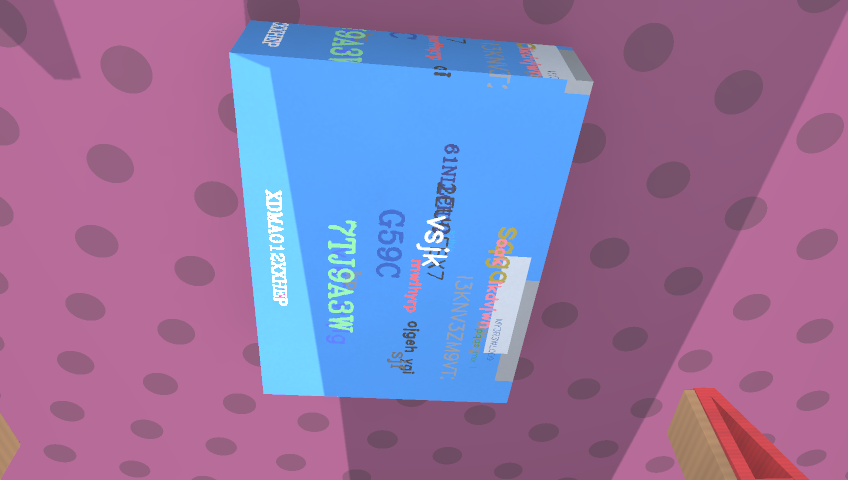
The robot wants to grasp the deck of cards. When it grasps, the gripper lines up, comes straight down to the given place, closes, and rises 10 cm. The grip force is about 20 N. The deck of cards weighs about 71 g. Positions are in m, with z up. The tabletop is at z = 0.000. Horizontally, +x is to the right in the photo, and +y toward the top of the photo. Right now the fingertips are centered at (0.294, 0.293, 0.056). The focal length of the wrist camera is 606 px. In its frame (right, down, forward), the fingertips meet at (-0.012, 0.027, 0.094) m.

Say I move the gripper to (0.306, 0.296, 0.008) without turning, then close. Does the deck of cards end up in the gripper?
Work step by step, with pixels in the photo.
Open fingertips: (178, 228) and (654, 224)
Their height above the table: 0.008 m
Way in: clear.
The fingers overlap it by 0.009 m from their tips.
Width at the pads: 0.061 m
Once gripped, the pads press on it about 5° from head-on.
Weight: about 71 g
Center of mass: (398, 241), 0.004 m horizontally from the middle of where it's gripped
The pads can hold that.
Answer: Yes
